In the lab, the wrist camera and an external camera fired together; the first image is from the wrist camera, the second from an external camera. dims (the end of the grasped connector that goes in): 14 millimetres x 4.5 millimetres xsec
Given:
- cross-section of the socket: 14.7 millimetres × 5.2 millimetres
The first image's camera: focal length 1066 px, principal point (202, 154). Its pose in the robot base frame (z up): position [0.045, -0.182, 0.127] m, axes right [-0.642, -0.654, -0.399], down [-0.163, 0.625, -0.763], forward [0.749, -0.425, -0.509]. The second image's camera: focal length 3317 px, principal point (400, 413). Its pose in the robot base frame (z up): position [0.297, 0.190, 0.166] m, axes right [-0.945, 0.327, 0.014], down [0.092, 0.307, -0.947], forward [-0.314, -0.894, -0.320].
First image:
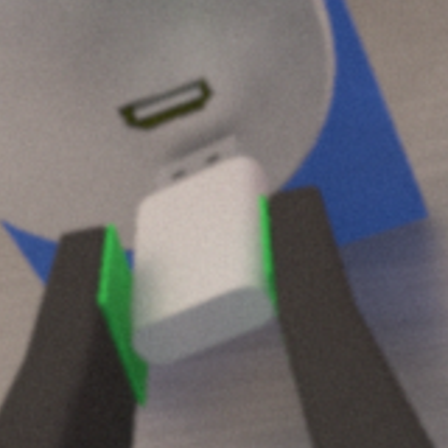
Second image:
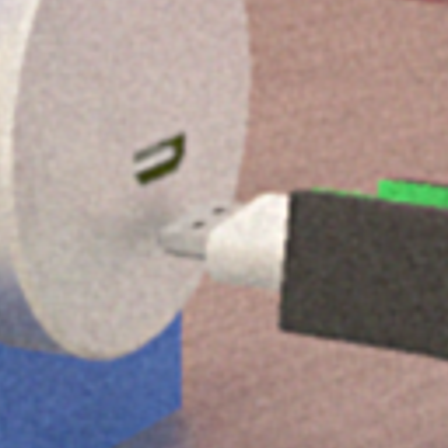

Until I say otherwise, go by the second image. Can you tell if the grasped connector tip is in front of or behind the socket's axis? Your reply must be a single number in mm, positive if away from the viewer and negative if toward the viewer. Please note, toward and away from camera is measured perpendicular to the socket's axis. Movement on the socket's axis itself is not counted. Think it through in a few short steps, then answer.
The second image: tip at (182, 228), socket at (159, 160)
The first image: tip at (201, 161), socket at (167, 106)
Let g be the gap along the axis, d the offset away from the second image's camera, and s the offset downward in the second image
s ≈ 9.3 mm
In the second image it looks 4.6 mm out along the axis: 0.88 g + 0.47 d - 0.01 s = 4.6
In the first image it looks 6.0 mm across the axis (right is positive): 0.98 d + 0.18 s = 6.0
Solving: g = 3.0 mm, d = 4.4 mm
Answer: 4.4

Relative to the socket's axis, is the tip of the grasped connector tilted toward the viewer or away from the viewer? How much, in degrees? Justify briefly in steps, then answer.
Tip at (182, 228)
10 mm back along its center line: (244, 237)
If it were straight, that would be at (244, 237)
The difference has a component of 0.0 px away from the viewer
At about 3.16 px/mm, that's 0.0 / 3.16 = 0.0 mm
Its tail end leans asin(0.0 / 10) = 0° that way
Answer: 0 degrees
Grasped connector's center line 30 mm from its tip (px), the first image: (202, 283)
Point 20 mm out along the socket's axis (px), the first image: (164, 178)
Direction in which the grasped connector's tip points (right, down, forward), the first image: [0.00, -0.55, 0.83]
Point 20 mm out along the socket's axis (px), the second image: (284, 177)
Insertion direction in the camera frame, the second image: [-0.90, -0.15, 0.40]
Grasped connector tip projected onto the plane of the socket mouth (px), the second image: (165, 226)
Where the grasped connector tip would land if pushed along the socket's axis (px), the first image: (201, 152)

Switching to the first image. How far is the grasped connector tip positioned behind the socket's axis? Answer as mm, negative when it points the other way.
8.6

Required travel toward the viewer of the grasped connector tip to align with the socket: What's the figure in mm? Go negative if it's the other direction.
8.6
